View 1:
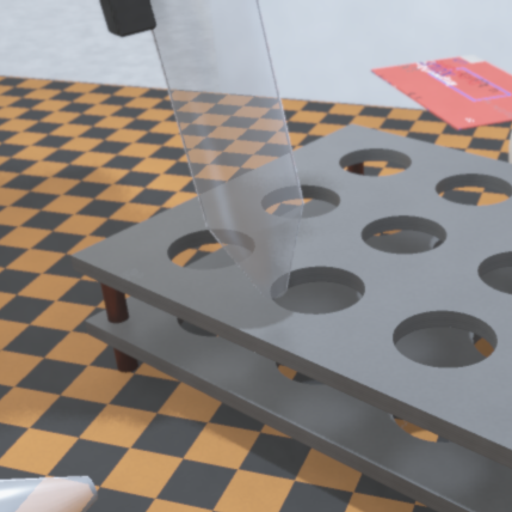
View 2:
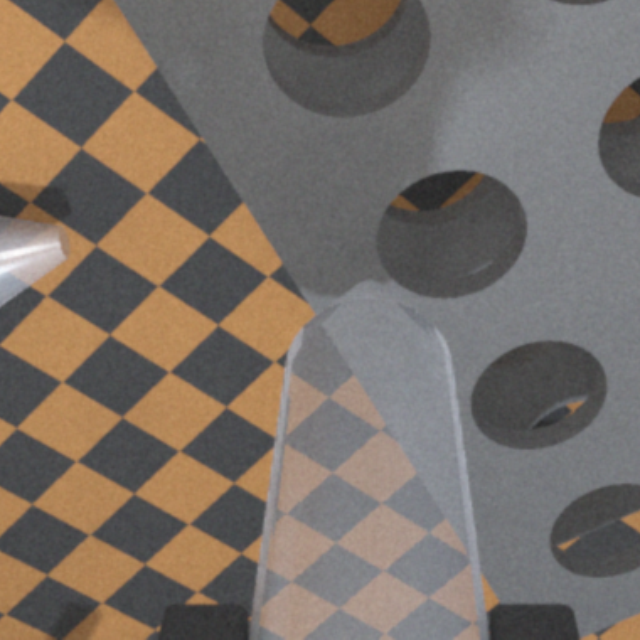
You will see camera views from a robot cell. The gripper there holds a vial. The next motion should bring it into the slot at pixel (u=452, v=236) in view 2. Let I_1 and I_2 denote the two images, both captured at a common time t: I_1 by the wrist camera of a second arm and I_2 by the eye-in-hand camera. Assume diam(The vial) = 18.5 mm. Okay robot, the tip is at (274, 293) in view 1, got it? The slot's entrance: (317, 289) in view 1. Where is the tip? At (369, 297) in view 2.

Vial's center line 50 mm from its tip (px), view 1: (207, 26)
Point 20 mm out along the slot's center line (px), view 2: (485, 339)
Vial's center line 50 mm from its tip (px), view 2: (369, 615)
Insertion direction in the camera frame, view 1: [0.02, 0.83, 0.55]
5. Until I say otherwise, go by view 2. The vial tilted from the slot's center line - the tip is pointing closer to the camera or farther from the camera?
Farther
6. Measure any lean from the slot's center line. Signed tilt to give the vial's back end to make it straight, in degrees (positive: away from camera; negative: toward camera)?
+9.6°
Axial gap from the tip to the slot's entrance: 5 mm
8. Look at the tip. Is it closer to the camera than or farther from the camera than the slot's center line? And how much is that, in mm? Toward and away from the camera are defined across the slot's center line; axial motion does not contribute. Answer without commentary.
Farther, 2 mm
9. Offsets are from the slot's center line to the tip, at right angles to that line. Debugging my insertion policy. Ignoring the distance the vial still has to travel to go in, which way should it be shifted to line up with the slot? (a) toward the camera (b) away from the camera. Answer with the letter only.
a
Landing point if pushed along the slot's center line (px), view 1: (276, 314)
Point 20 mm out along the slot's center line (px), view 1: (313, 199)
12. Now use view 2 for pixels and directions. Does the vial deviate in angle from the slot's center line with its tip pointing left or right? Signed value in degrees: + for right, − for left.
4.4
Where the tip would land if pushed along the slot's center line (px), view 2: (365, 274)
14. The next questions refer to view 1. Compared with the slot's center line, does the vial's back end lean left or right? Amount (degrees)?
Left, 9.1°
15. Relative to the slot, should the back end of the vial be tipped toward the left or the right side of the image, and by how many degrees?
Toward the right side, 9.1 degrees
